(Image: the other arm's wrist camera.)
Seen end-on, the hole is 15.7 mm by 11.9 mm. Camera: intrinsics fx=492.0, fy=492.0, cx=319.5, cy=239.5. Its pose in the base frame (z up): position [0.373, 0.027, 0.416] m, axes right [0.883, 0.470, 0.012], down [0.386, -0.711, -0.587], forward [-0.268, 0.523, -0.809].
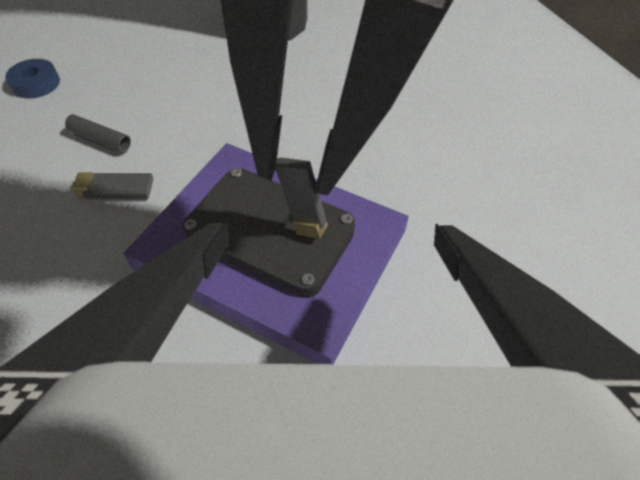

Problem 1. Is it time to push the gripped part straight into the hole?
No. Swing the gripped part's tail end 12° right and 7° closer to the camera, pivoting on its tip. Turn it 5° clockwise, as seen from its tail end. Move the gripped part 7.7 mm left and 6.4 mm farther from the camera. Then slide it straight in.

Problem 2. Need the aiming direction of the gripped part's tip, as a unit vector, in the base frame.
[0.24, -0.01, -0.97]

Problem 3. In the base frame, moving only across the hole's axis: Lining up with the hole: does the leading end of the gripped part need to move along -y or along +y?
+y

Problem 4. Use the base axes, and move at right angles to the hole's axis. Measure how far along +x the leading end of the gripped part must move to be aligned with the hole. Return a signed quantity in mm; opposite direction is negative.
-9.8

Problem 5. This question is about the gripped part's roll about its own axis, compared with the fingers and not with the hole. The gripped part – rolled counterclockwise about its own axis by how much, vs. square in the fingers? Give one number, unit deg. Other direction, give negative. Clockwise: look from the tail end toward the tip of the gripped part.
-13

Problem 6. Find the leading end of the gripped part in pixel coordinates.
[312, 229]

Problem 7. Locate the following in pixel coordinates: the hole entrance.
[297, 225]

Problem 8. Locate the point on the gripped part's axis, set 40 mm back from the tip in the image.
[293, 169]

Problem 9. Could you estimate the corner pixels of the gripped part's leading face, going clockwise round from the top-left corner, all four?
[304, 221], [327, 225], [320, 239], [296, 234]

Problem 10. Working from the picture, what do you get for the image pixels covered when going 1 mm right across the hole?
1.9

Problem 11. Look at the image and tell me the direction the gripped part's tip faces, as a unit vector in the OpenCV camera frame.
[0.19, 0.67, 0.72]

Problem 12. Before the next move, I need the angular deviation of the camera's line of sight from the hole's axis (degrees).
38°

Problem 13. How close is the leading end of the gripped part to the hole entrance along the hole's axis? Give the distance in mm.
4.7 mm

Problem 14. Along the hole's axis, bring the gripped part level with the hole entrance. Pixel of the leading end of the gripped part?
[312, 235]

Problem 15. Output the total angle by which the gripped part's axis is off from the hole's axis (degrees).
14°
